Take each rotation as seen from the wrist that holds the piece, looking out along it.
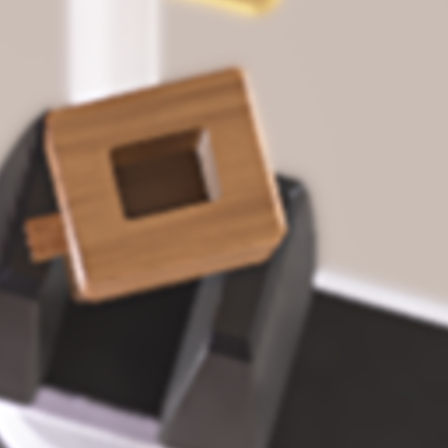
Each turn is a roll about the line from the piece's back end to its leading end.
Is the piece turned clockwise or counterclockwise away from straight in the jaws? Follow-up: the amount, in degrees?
clockwise, 30°
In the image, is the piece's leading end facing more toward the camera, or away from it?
toward
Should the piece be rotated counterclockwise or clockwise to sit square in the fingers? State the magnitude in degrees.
counterclockwise, 30°
